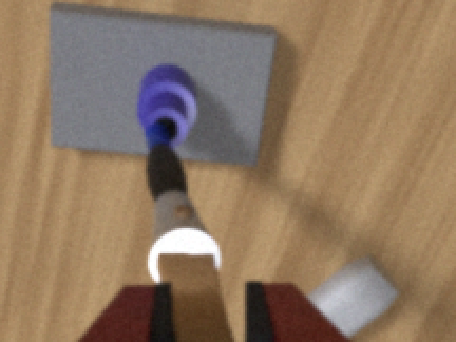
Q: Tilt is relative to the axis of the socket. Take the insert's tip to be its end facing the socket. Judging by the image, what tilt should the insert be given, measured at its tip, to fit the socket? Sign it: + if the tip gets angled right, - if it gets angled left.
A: 7°
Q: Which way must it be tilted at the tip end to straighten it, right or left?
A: right
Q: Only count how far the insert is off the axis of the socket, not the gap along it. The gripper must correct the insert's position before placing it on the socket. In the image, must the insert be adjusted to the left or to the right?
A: To the right
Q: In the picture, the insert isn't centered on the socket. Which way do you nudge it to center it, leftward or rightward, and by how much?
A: Rightward, 1.8 mm
